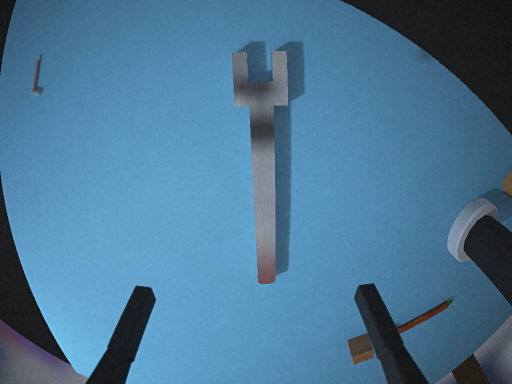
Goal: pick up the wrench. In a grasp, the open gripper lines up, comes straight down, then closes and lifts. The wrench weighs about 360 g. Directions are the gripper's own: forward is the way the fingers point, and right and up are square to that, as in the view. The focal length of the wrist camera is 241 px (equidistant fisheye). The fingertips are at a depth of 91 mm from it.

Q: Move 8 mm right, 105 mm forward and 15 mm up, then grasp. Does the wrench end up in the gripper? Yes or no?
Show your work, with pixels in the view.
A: Open fingertips: [207, 174] and [319, 173]
Their height above the table: 20 mm
Way in: clear.
Between the pads: nothing. They close 9 mm short of it.
Answer: No

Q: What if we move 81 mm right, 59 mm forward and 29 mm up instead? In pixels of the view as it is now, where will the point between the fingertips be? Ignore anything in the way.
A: [385, 178]

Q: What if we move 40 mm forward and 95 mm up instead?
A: [252, 50]

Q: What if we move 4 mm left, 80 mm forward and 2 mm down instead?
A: [247, 210]

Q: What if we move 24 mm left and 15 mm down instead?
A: [203, 318]

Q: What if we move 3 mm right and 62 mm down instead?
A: [260, 363]

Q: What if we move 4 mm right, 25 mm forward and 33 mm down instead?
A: [261, 302]

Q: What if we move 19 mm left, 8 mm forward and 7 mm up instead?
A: [208, 273]

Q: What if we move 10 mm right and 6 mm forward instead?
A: [279, 288]
